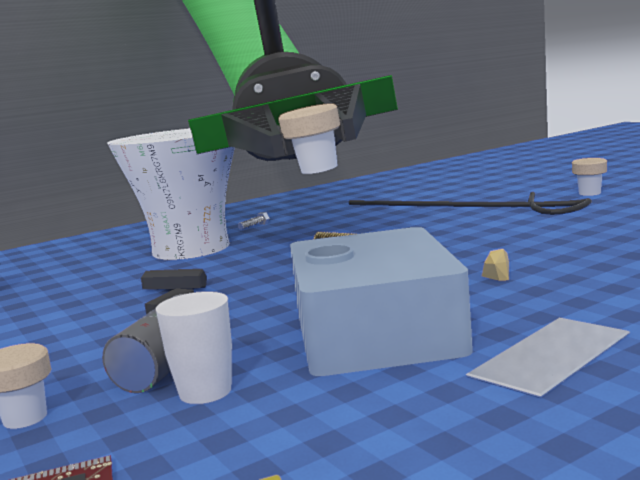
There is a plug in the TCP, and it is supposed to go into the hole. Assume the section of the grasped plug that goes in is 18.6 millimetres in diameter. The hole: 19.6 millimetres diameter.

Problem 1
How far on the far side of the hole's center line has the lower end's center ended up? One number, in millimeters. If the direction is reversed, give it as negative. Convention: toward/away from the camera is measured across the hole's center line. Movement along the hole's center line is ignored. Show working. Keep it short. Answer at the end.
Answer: Lower end at (319, 168), hole at (329, 250)
Gap along the axis ≈ 38.1 mm
Pushed straight in, it lands at (328, 250)
Its miss has a component of 0.4 px to the far side
Scale that way ≈ 0.55 px/mm
Offset = 0.4 / 0.55 = 0.7 mm
Final answer: 0.7
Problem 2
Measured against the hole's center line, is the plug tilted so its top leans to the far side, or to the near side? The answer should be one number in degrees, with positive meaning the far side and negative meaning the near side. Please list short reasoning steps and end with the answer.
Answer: If it were straight, the plug would be seen about 82° from end-on
It's seen about 80° from end-on
Its top leans 82 - 80 = 2° to the near side, so its lower end points to the far side
Final answer: -2
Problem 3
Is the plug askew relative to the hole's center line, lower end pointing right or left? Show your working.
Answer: Lower end at (319, 168)
20 mm back along its center line: (310, 124)
If it were straight, that would be at (314, 123)
The difference has a component of 4.6 px left
At about 2.26 px/mm, that's 4.6 / 2.26 = 2.0 mm
Its top leans asin(2.0 / 20) = 6° that way, so its lower end points right
Final answer: Right
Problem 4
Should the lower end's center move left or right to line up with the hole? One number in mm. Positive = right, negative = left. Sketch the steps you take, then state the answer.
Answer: Lower end at (319, 168), hole at (329, 250)
Gap along the axis ≈ 38.1 mm
Pushed straight in, it lands at (328, 250)
Its miss has a component of 0.9 px left
Scale that way ≈ 2.17 px/mm
Offset = 0.9 / 2.17 = 0.4 mm
Final answer: 0.4
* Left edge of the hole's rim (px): (307, 252)
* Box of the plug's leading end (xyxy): [301, 163, 337, 173]
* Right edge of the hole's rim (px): (350, 248)
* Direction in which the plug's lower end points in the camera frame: [0.20, 0.94, 0.27]
